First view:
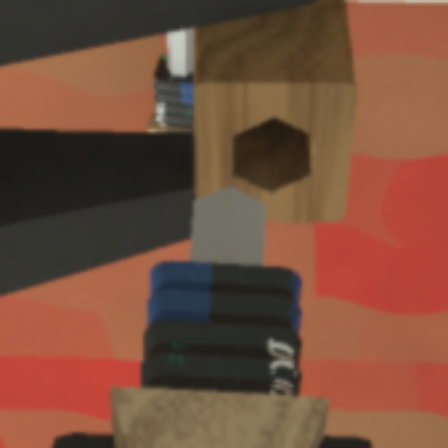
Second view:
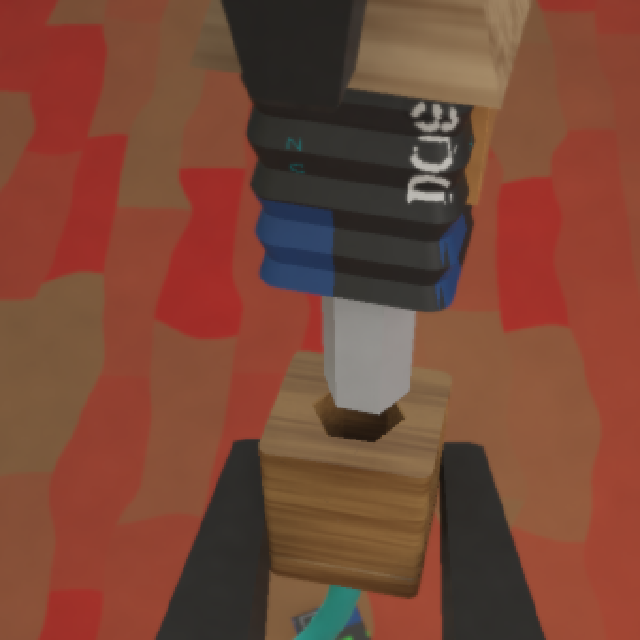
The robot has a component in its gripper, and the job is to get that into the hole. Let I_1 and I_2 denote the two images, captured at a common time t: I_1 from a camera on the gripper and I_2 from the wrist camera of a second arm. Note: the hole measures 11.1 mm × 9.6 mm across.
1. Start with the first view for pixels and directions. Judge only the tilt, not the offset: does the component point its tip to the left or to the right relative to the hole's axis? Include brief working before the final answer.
Tip at (229,216)
30 mm back along its center line: (219,407)
If it were straight, that would be at (232,407)
The difference has a component of 13.1 px to the left
At about 9.62 px/mm, that's 13.1 / 9.62 = 1.4 mm
Its rear end leans asin(1.4 / 30) = 3° that way, so its tip points to the right
Final answer: Right
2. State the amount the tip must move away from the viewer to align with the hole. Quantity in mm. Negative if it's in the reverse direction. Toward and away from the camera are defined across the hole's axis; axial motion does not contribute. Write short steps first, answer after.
The first view: tip at (229,216), hole at (273,156)
The second view: tip at (366,385), hole at (358,410)
Let g be the gap along the axis, d the offset away from the first view's camera, and s the offset to the right in the first view
s ≈ -5.5 mm
In the first view it looks 6.6 mm out along the axis: 0.61 g + 0.79 d + 0.02 s = 6.6
In the second view it looks 2.7 mm out along the axis: 0.73 g - 0.09 d + 0.67 s = 2.7
Solving: g = 8.9 mm, d = 1.6 mm
Final answer: -1.6
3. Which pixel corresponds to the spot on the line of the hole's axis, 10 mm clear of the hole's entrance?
(275,211)
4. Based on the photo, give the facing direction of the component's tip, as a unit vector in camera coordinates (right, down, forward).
[0.02, -0.81, 0.59]
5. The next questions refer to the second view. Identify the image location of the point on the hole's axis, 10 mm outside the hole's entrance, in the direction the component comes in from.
(360,344)
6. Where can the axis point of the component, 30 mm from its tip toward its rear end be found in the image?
(372,121)
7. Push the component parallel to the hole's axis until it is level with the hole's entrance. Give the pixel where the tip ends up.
(364,443)
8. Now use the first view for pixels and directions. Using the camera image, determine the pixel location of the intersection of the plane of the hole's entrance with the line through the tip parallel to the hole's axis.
(228,168)
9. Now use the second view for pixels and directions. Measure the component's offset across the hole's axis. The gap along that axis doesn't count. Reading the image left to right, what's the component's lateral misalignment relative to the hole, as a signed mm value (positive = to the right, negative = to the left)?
+0.8 mm
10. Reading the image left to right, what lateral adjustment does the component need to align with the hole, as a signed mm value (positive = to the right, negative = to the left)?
-0.8 mm
